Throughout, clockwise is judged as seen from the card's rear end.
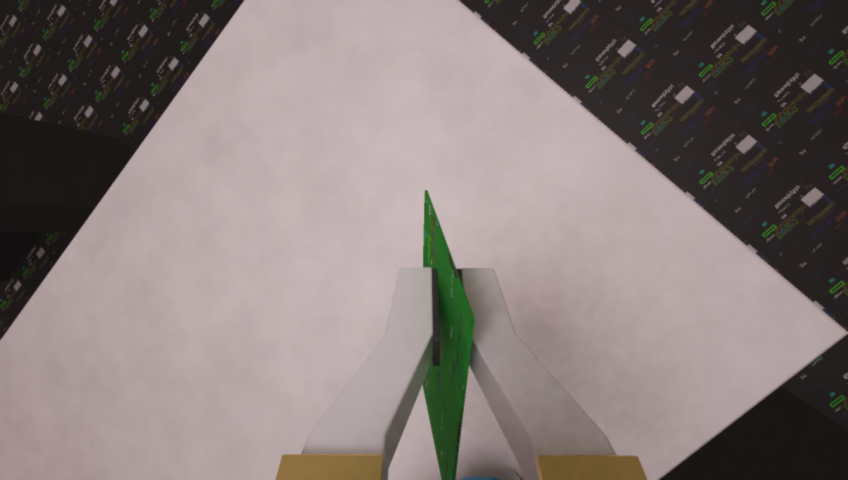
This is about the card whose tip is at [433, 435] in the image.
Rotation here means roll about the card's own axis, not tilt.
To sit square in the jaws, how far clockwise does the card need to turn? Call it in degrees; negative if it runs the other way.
10.0
